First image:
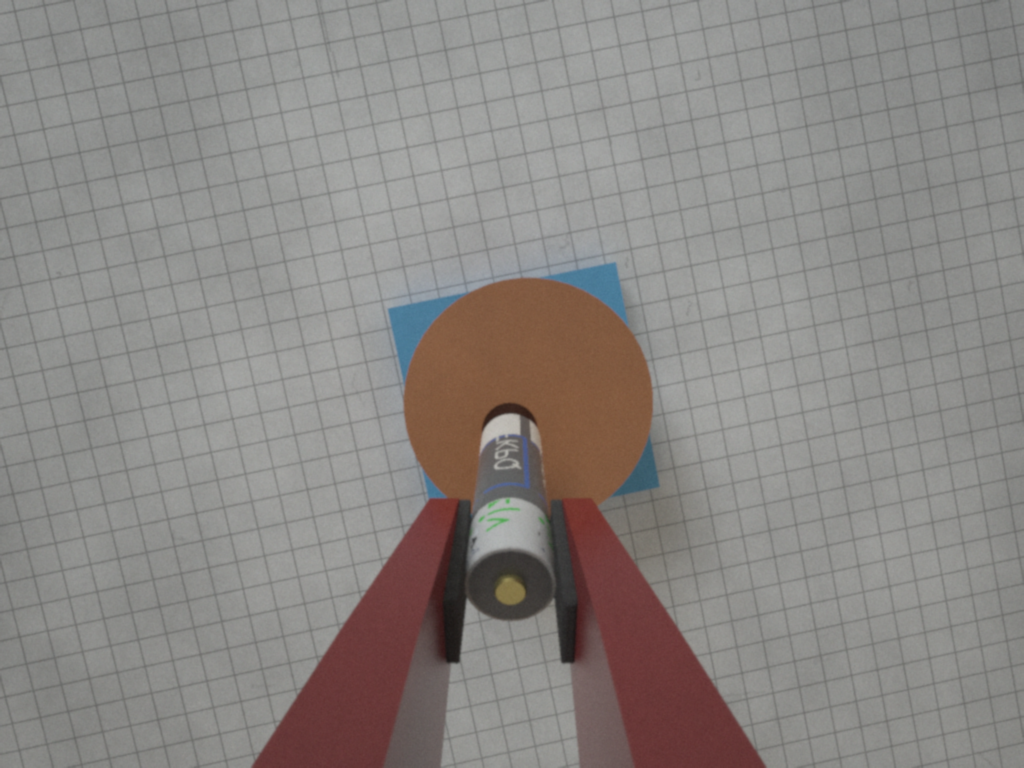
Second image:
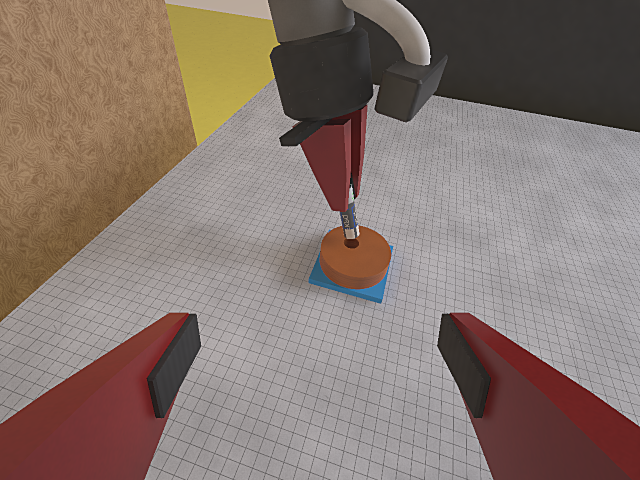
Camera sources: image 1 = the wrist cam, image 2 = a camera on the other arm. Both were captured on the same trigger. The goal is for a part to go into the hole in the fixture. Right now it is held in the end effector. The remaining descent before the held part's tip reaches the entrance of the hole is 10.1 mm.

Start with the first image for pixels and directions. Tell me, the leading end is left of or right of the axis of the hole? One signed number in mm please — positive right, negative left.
0
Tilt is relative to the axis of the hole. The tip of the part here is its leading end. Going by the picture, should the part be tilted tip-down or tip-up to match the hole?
tip-down
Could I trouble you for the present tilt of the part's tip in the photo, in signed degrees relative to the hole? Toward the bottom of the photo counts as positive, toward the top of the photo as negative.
-18°
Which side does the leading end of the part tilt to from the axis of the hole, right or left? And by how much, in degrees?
Right, 1°
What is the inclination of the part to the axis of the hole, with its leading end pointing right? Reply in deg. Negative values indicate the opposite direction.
1
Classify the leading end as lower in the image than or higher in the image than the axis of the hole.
Lower
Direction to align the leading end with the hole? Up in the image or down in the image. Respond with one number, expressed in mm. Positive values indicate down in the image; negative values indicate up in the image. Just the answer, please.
-1
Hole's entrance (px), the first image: (509, 430)
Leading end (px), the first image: (511, 440)
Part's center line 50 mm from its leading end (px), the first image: (510, 586)
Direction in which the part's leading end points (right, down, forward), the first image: [0.00, -0.34, 0.94]
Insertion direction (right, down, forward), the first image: [-0.03, -0.04, 1.00]
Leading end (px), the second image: (351, 234)
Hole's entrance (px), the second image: (351, 242)
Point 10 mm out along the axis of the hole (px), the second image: (352, 235)
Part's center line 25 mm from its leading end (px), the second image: (347, 212)
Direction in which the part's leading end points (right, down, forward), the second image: [0.20, 0.79, 0.58]
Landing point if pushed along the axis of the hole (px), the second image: (350, 242)
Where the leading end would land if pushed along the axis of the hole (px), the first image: (510, 434)
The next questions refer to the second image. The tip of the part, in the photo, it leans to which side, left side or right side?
right
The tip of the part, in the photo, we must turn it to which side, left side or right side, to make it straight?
left
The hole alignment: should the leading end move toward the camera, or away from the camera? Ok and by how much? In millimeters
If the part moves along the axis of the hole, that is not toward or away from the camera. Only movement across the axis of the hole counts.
0 mm
